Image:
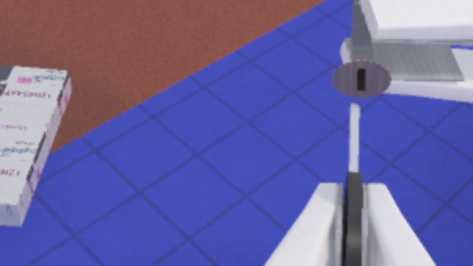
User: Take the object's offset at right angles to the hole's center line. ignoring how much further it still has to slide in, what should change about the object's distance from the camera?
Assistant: make it closer
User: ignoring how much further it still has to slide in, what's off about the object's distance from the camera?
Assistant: it's too far
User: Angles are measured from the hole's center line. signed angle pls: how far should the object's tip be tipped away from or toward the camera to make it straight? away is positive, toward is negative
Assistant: +2°
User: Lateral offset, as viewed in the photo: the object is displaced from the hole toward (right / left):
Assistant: Left
